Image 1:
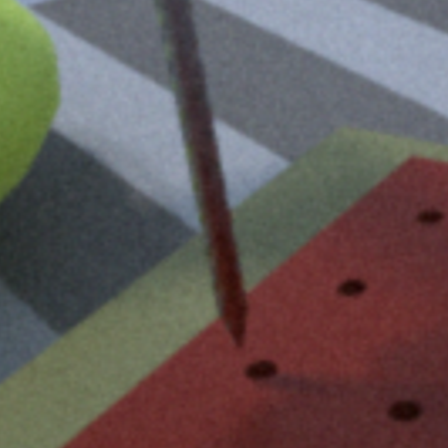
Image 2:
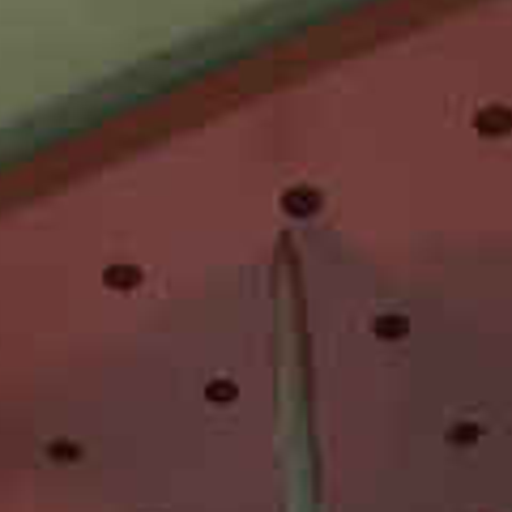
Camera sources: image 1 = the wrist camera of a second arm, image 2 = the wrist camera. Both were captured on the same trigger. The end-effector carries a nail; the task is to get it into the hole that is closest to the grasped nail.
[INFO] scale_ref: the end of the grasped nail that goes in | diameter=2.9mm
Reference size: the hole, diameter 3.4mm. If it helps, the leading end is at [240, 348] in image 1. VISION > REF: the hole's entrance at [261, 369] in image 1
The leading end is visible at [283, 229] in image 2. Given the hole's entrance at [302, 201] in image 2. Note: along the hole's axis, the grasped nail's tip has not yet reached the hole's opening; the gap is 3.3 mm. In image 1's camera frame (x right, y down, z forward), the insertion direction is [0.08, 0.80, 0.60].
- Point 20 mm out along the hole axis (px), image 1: [227, 188]
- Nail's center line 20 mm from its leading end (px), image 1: [204, 161]
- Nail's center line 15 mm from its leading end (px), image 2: [293, 373]
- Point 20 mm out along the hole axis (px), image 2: [317, 391]
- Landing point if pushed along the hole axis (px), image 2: [281, 201]
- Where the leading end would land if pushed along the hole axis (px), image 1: [245, 375]
